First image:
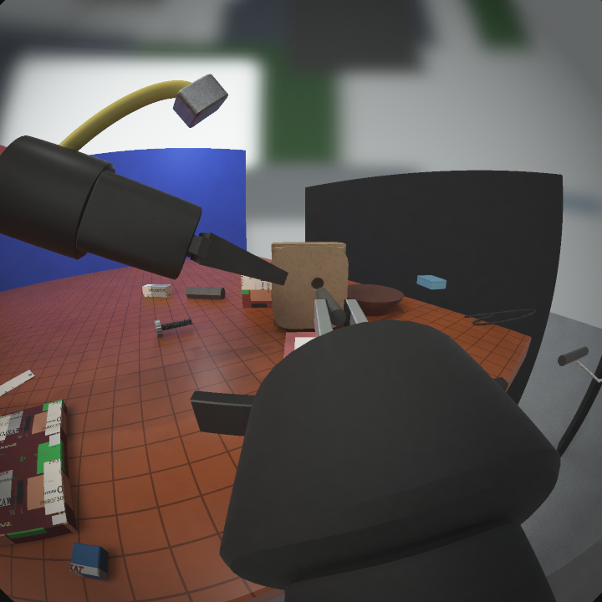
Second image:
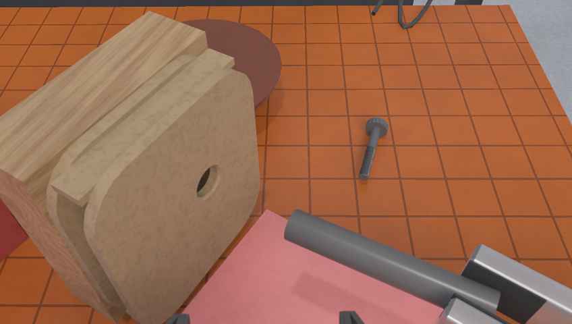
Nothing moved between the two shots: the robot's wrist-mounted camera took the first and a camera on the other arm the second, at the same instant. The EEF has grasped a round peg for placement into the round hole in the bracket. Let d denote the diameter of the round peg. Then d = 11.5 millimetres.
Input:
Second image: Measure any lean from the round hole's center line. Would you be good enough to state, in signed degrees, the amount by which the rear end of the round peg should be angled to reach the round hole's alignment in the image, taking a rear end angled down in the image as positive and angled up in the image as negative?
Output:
+4°

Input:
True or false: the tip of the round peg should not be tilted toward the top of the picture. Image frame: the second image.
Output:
False
